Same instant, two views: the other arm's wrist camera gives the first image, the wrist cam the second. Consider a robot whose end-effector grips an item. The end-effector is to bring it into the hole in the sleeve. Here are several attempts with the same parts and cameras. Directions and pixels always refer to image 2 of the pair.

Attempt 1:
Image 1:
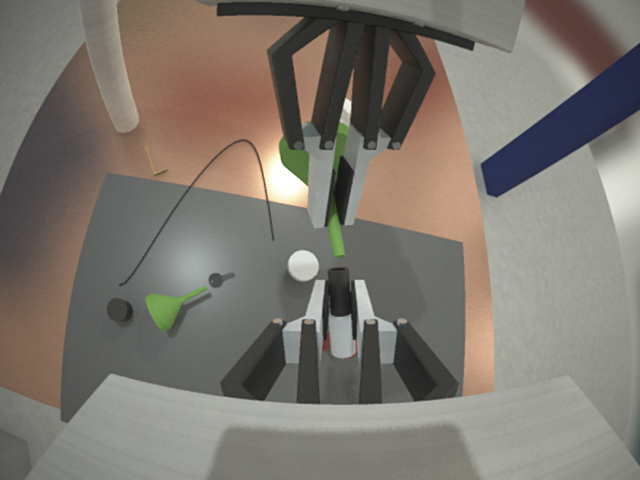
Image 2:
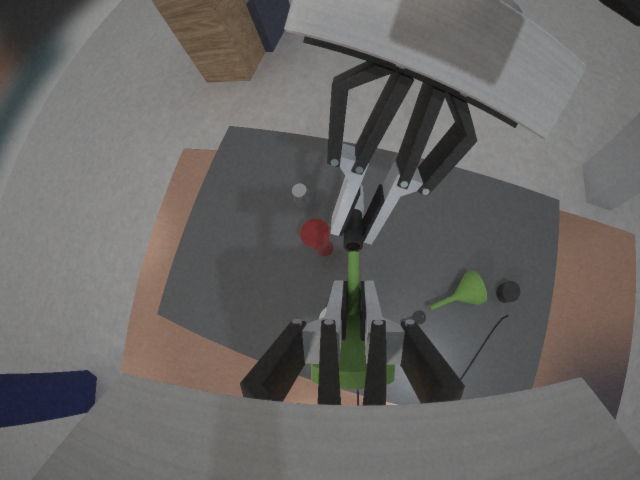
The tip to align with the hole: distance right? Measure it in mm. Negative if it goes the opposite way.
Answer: -0.3
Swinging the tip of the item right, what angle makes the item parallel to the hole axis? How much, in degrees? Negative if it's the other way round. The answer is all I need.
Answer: 0.4
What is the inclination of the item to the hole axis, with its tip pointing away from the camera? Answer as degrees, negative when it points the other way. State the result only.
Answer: -23.5
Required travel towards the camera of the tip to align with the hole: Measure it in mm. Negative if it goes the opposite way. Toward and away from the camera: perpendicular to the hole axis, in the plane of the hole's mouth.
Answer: -5.5
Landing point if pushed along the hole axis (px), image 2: (353, 241)
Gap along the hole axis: 9.1 mm

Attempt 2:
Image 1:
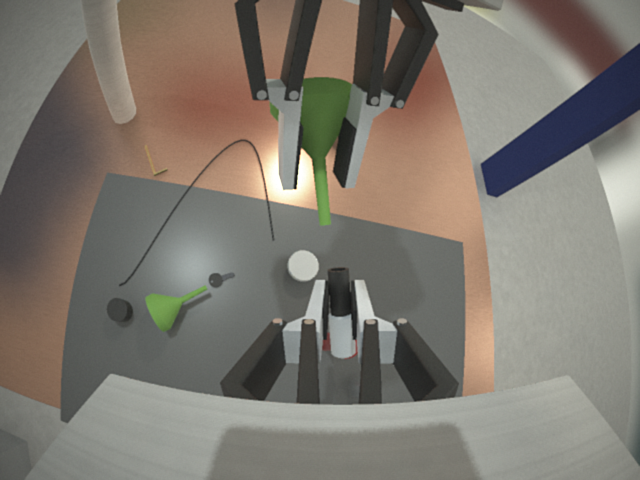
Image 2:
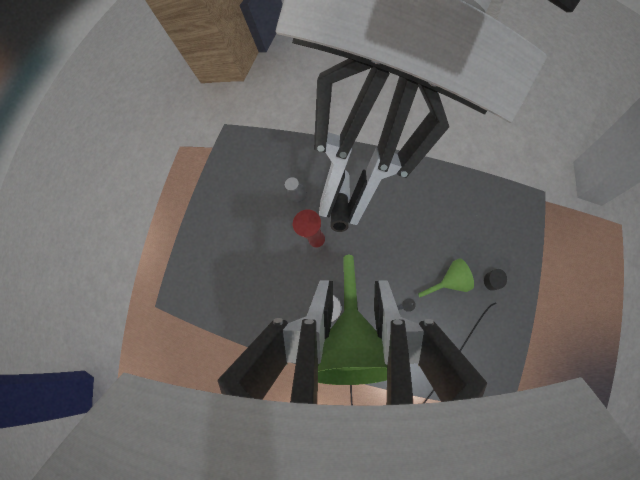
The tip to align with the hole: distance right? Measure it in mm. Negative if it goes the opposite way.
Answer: -6.4
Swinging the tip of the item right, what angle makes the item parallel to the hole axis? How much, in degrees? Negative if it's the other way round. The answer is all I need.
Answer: 1.9
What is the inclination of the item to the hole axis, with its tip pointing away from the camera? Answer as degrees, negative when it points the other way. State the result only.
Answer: 0.1
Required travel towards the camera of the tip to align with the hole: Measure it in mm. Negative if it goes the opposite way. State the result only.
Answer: -0.8
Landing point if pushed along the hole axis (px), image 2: (348, 225)
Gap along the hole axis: 28.7 mm
